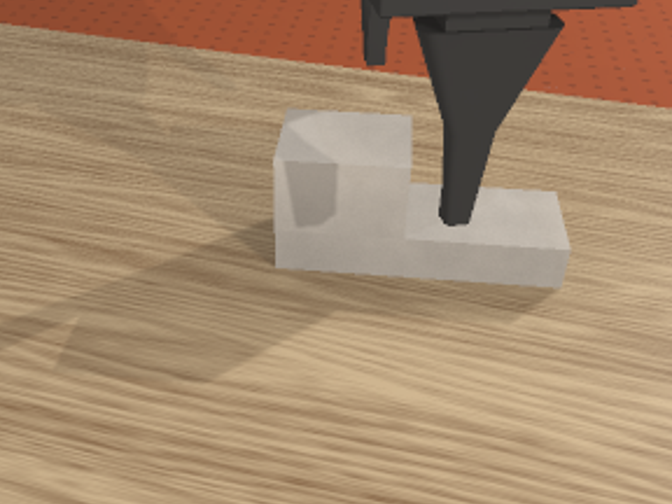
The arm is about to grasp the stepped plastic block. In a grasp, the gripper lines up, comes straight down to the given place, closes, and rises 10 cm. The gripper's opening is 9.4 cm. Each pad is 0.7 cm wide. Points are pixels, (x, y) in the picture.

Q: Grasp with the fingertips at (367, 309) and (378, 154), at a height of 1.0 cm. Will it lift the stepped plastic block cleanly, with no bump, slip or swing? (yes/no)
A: yes
